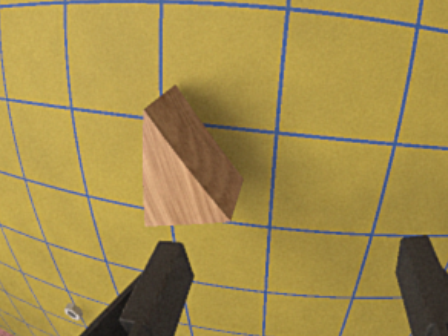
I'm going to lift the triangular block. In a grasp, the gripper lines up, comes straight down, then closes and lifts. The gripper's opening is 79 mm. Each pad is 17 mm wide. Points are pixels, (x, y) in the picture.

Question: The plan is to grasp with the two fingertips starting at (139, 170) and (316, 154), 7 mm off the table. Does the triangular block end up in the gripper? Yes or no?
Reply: Yes
